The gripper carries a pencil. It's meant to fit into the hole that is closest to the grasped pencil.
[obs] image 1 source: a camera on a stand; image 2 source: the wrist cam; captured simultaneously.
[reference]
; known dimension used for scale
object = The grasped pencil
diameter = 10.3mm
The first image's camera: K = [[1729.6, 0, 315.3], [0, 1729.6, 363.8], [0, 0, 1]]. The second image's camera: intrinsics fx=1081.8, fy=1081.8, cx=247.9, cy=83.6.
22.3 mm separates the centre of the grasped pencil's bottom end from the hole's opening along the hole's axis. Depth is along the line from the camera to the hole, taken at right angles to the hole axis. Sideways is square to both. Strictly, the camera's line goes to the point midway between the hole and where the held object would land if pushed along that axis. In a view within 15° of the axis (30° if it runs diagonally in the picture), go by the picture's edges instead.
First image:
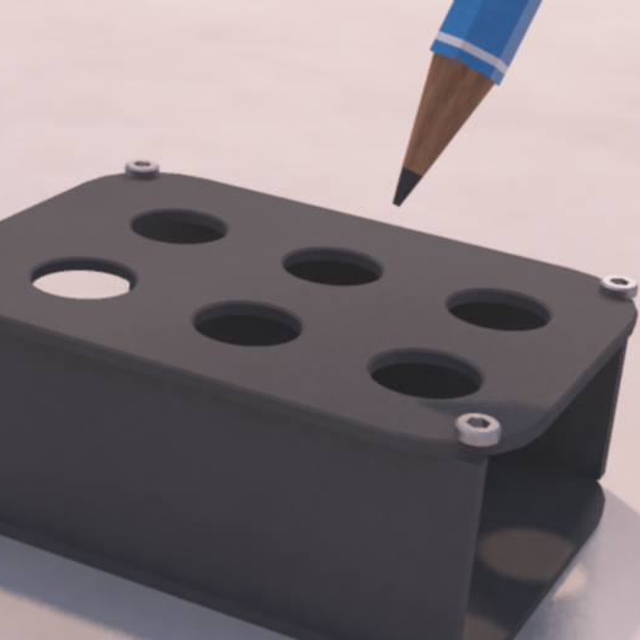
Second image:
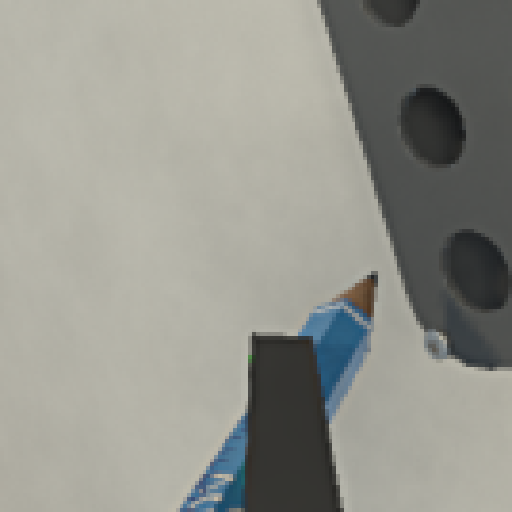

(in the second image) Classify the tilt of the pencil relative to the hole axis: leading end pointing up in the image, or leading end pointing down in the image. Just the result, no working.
up

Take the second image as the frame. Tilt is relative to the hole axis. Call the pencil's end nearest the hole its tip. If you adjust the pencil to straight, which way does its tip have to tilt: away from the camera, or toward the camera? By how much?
Toward the camera, 22 degrees

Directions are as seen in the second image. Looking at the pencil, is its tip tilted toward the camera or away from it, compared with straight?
away
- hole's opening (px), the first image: [426, 372]
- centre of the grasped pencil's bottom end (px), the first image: [395, 205]
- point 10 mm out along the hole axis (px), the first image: [434, 303]
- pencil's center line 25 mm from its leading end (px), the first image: [484, 28]
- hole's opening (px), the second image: [474, 272]
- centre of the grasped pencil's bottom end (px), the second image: [375, 274]
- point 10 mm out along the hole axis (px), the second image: [438, 289]
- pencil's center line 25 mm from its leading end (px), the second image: [332, 346]
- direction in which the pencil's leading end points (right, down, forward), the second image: [0.36, -0.27, 0.89]
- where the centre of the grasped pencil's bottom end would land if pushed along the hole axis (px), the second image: [458, 238]
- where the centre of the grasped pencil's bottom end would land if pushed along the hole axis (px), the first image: [378, 363]
